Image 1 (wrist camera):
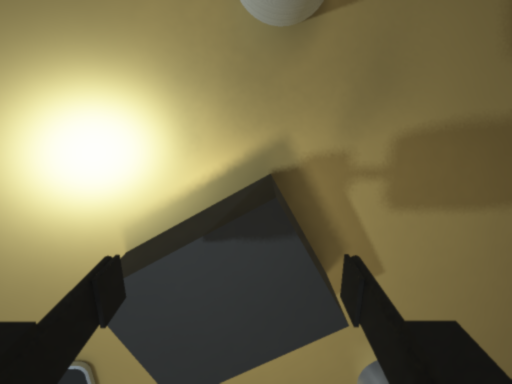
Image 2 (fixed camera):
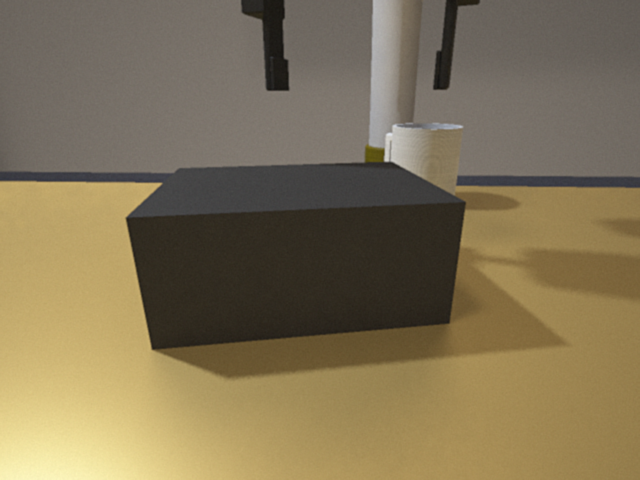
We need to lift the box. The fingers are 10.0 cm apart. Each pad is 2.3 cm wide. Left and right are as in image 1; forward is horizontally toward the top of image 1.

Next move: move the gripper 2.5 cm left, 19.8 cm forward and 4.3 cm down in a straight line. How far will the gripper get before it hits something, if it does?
About 18.9 cm
